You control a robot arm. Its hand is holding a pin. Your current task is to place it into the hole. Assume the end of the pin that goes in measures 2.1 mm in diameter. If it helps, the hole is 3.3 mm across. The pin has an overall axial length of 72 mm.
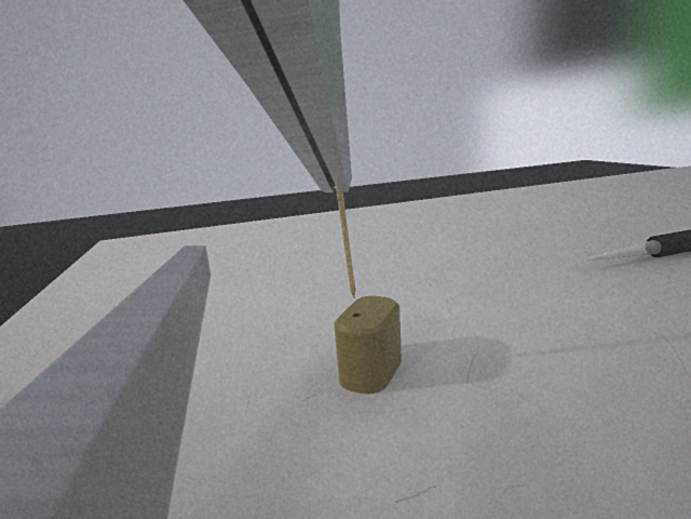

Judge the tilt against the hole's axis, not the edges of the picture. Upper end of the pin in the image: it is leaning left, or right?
left
